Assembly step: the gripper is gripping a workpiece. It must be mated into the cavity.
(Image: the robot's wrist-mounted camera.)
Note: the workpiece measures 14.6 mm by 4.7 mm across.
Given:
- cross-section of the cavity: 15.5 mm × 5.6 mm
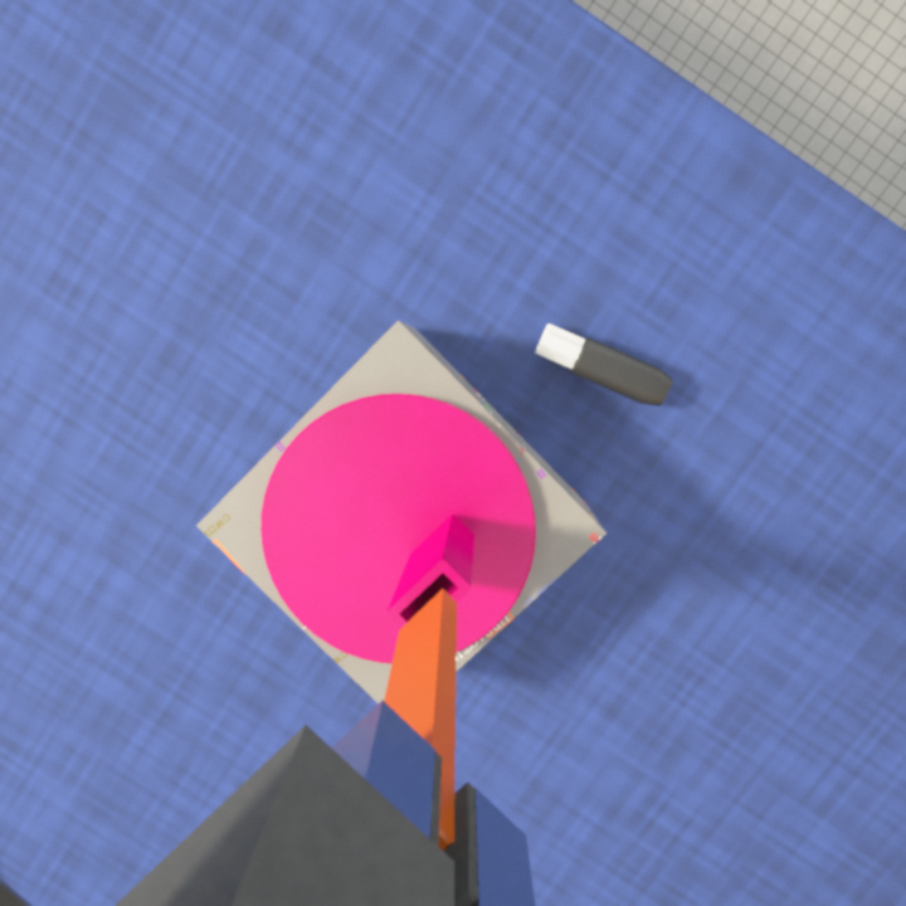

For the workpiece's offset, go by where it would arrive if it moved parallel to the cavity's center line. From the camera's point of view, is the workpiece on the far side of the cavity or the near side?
The far side
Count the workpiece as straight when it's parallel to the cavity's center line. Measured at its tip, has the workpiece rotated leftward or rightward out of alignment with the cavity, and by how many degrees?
Leftward, 2°
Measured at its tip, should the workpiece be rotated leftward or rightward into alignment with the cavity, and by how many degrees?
Rightward, 2°
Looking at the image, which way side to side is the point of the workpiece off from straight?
Left
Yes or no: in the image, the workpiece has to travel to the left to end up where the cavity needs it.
Yes
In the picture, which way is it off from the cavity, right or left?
right
